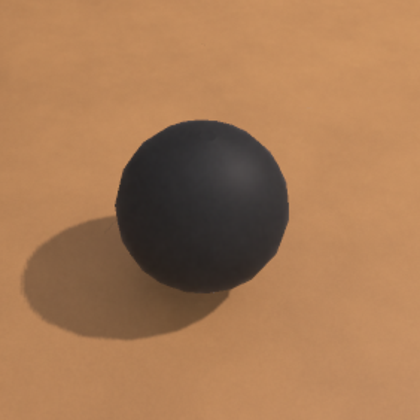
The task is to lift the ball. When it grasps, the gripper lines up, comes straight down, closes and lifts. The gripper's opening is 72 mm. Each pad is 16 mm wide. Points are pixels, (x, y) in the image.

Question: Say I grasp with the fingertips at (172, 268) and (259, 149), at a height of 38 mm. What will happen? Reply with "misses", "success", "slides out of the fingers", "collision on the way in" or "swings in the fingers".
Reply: success
